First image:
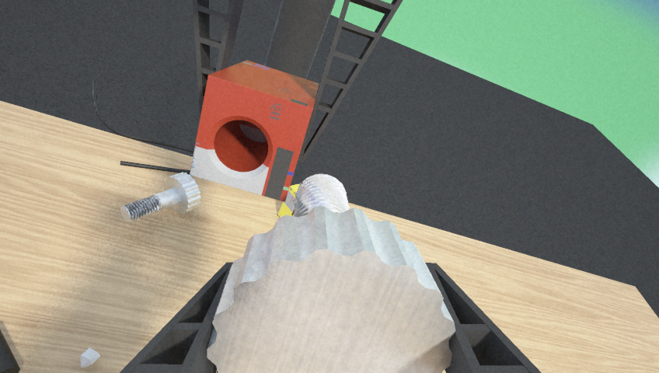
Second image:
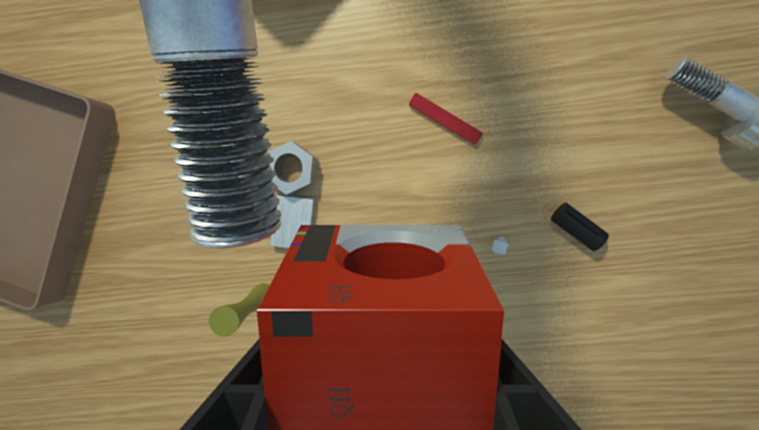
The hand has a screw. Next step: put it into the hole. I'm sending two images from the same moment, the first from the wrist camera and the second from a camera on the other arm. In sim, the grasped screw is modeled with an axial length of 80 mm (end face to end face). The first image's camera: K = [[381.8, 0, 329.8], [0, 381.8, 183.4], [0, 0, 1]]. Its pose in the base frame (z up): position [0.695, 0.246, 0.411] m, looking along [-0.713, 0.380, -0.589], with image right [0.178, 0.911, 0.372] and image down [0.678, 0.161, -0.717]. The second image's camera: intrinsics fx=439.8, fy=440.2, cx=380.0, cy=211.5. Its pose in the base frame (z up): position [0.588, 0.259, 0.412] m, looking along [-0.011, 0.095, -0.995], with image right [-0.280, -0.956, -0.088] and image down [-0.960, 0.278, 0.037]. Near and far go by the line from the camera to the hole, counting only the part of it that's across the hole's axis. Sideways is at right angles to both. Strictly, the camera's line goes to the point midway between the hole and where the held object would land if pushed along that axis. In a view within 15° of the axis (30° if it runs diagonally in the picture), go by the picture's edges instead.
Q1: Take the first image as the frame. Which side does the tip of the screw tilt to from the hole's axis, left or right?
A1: left
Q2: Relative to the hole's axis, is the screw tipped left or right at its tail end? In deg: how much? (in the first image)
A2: right, 3 degrees
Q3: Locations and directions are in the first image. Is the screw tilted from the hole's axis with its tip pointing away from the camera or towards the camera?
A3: away
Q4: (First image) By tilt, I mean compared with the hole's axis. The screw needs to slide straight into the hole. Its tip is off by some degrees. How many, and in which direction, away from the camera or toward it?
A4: 3 degrees, away from the camera.
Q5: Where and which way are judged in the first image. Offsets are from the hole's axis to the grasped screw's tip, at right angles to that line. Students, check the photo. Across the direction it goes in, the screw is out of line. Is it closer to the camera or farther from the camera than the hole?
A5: Farther
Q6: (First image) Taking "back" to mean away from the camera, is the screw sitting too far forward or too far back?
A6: too far back
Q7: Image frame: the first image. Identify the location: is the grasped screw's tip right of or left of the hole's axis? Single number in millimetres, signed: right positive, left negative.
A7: 34.8
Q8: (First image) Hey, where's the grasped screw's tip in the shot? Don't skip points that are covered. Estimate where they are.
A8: x=320, y=196
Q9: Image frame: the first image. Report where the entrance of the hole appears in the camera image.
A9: x=239, y=148
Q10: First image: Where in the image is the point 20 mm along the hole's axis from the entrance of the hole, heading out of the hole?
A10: x=226, y=166
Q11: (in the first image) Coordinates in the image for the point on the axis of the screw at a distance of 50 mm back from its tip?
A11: x=326, y=268
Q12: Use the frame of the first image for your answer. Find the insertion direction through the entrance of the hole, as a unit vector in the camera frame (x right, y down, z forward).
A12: [0.00, -0.38, 0.92]
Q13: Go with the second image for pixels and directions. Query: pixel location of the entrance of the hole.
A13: x=394, y=251
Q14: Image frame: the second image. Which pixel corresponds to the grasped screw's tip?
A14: x=237, y=231
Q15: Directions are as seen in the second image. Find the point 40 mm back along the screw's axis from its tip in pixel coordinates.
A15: x=203, y=36
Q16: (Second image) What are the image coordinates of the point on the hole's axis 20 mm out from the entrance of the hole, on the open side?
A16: x=395, y=153
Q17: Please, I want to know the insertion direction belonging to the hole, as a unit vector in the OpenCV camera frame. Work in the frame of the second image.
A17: [0.00, 0.95, 0.31]
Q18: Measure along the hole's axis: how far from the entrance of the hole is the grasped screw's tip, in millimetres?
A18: 1.0 mm
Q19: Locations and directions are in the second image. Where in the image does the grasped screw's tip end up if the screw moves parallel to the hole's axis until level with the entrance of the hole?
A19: x=238, y=235
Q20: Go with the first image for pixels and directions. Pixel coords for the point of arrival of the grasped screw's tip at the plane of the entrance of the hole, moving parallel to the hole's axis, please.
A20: x=320, y=195
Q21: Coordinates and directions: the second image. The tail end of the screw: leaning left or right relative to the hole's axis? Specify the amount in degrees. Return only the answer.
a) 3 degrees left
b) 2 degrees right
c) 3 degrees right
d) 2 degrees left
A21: a
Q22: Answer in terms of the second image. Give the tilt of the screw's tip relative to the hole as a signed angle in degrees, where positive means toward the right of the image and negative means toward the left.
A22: +3°
